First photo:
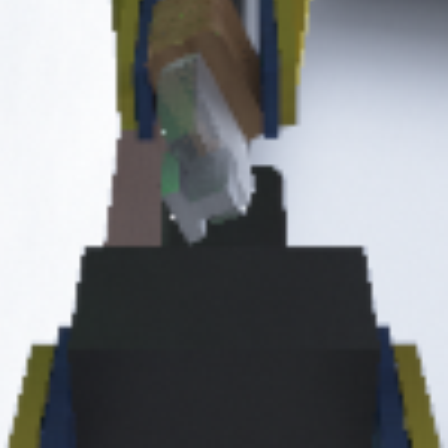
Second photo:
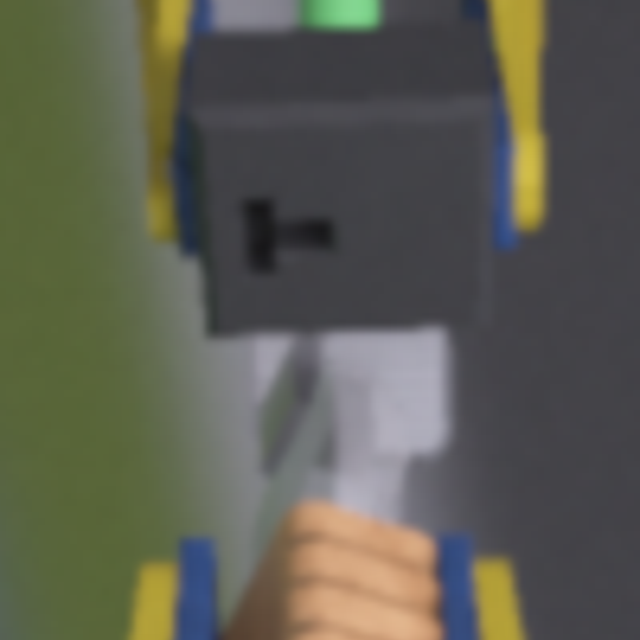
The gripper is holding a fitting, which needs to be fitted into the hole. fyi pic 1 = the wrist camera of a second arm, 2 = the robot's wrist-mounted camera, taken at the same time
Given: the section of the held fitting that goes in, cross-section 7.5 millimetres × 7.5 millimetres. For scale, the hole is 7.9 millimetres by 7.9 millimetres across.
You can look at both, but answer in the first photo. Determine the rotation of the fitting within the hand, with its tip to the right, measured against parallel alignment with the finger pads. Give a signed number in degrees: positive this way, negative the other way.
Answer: 0

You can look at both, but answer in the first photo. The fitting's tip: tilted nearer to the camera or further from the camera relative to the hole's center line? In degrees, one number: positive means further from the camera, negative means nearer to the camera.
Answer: 0

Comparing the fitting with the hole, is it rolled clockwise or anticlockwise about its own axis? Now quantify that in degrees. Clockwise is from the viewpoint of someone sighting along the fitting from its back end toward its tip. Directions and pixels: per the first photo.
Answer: 25° clockwise

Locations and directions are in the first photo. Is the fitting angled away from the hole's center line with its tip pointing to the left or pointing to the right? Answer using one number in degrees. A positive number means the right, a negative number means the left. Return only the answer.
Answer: 0

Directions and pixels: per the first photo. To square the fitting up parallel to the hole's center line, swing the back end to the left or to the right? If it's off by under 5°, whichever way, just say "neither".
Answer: neither

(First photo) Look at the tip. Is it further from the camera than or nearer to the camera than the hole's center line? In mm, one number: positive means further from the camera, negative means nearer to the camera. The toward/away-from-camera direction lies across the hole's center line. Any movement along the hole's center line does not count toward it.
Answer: 0
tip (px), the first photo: (203, 208)
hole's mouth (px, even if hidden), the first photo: (172, 329)
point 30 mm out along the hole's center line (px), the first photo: (180, 178)
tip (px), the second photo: (321, 381)
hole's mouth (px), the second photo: (287, 239)
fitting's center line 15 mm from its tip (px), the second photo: (322, 494)
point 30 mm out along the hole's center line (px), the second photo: (284, 431)
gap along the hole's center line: 23 mm
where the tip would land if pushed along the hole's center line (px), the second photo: (319, 238)
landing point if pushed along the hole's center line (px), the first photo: (200, 328)
